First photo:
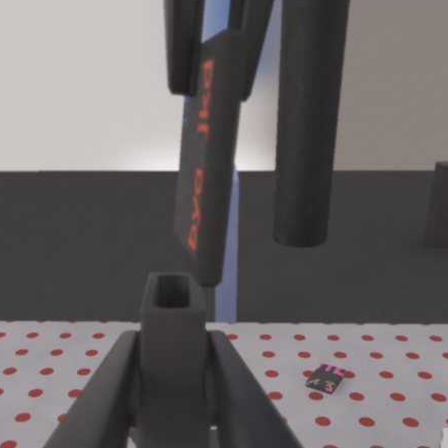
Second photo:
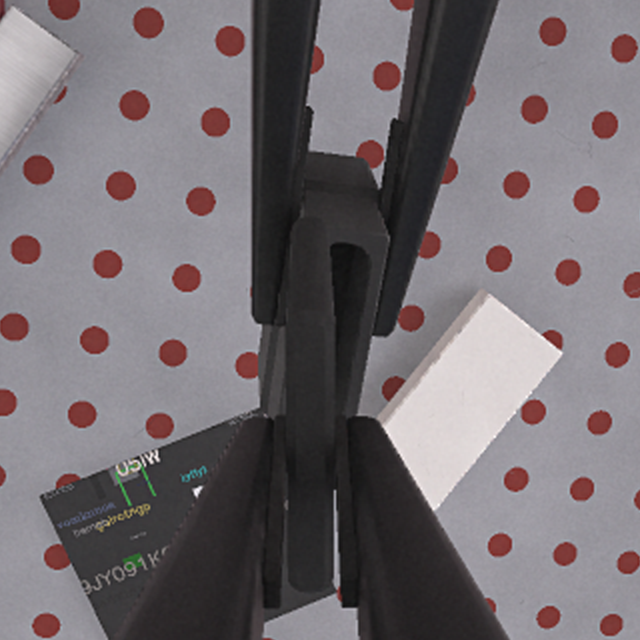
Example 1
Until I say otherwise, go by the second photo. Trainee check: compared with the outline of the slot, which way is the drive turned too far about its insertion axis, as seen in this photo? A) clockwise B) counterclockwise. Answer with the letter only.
B
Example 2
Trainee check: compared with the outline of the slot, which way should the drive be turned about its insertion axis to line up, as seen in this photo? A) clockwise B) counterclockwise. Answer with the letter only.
A
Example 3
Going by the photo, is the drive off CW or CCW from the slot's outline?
It's off 8.3° CCW.
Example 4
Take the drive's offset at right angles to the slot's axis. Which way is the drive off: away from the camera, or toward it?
toward
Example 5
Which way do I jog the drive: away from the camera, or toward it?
away
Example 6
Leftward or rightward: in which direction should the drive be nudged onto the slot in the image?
Rightward
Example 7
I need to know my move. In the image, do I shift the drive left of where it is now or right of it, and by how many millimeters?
Right of it, 2 mm
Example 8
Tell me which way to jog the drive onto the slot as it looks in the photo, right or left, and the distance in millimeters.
Right, 2 millimeters
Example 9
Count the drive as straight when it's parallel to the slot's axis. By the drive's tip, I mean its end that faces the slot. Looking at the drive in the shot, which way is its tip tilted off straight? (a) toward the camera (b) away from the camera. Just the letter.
b
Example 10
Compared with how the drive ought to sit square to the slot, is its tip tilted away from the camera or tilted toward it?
Away from the camera
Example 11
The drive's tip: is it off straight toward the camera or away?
Away, by 6.1°.
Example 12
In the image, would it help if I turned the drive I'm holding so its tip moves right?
No
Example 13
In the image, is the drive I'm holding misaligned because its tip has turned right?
Yes
